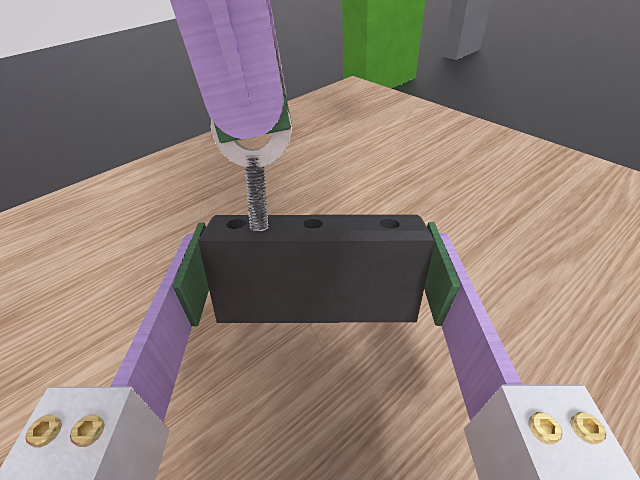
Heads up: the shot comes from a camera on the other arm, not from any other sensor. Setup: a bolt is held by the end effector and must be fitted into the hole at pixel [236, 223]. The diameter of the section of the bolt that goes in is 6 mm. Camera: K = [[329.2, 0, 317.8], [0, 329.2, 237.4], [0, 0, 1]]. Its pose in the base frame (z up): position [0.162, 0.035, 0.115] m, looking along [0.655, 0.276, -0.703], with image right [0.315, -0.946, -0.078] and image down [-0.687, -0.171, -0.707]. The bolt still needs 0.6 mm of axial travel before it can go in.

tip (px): (259, 228)
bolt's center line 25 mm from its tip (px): (253, 147)
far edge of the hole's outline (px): (235, 219)
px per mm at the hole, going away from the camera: 1.4
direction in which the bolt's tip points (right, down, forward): [0.00, 0.93, 0.36]
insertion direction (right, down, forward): [0.00, 0.85, 0.52]
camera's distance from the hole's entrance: 11.2 cm
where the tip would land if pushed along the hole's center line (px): (259, 230)
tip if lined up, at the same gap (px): (235, 222)
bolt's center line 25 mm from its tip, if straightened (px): (250, 150)

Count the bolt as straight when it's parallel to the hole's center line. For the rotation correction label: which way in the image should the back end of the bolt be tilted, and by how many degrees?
Left, 2°

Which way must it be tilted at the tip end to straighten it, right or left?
right

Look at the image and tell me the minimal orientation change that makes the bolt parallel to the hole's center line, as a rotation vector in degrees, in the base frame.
[4, -10, -1]

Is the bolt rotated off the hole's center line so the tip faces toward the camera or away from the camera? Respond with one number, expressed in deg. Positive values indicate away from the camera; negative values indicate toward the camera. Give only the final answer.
-10

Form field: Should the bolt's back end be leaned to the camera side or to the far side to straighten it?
The back end should be leaned 10° to the camera side.

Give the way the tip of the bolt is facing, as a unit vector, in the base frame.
[-0.40, -0.06, -0.91]

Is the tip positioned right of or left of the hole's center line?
right

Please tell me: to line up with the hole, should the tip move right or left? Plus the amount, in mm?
left, 7.0 mm

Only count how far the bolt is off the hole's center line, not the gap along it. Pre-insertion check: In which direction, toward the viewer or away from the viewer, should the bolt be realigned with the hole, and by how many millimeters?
Away from the viewer, 6.1 mm

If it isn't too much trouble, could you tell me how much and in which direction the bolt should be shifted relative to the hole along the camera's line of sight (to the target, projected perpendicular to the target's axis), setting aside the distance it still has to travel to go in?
6.1 mm away from the camera
